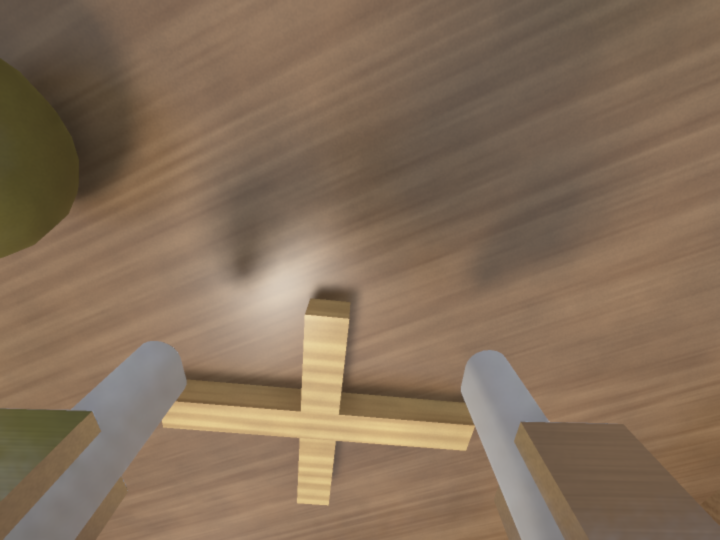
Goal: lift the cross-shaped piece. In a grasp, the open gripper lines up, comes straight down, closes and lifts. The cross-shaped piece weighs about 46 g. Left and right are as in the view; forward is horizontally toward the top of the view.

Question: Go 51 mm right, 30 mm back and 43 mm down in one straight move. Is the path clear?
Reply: No.
